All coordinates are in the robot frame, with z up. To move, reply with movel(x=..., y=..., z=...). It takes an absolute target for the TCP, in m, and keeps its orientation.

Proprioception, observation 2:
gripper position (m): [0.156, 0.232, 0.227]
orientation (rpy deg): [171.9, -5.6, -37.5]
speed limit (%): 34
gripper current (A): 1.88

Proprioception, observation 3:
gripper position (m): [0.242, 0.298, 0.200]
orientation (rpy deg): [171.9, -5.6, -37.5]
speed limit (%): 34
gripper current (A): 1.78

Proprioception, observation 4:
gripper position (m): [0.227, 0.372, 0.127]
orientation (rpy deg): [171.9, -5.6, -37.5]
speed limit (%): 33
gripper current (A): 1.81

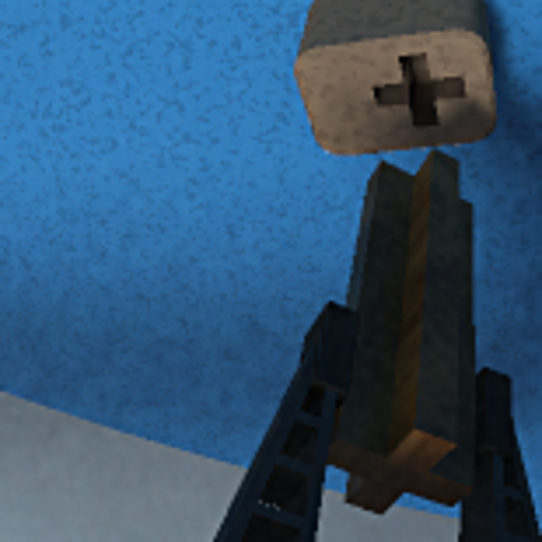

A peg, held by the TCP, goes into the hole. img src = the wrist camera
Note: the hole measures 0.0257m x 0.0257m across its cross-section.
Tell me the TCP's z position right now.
0.127

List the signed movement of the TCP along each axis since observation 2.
[0.071, 0.140, -0.100]

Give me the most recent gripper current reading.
1.81 A

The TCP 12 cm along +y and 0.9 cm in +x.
movel(x=0.236, y=0.492, z=0.127)
